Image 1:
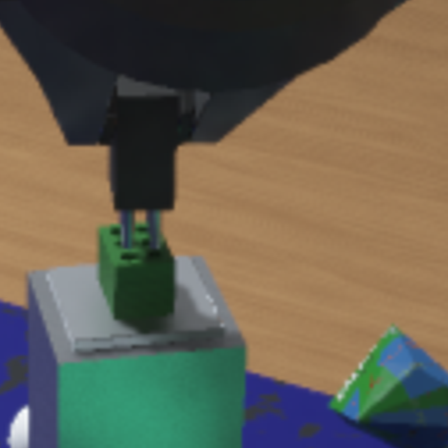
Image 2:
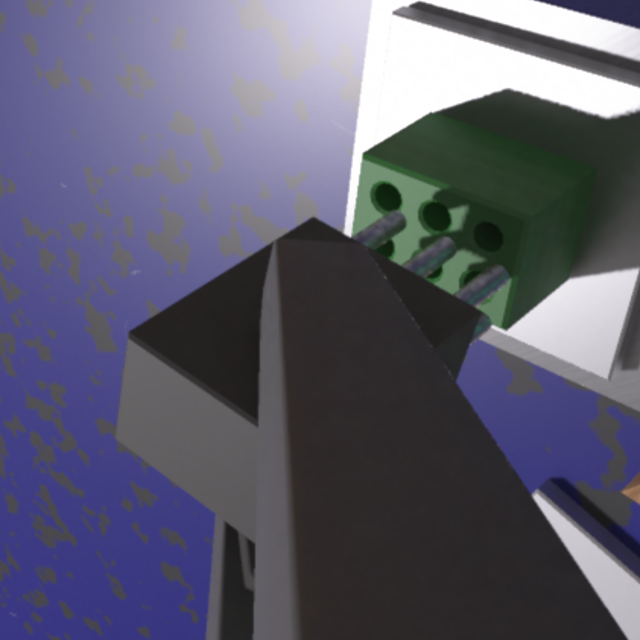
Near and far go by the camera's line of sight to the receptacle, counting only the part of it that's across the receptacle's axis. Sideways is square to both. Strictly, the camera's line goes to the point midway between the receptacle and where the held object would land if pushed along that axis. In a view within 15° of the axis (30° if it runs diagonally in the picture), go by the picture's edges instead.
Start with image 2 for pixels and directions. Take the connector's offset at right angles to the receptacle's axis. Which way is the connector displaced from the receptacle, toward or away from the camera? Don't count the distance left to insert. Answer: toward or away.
toward
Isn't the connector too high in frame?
No
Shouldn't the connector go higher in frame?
Yes
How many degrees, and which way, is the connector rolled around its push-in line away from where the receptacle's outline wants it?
7° clockwise.
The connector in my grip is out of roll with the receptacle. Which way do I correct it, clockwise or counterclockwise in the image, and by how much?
Counterclockwise, by 7°.
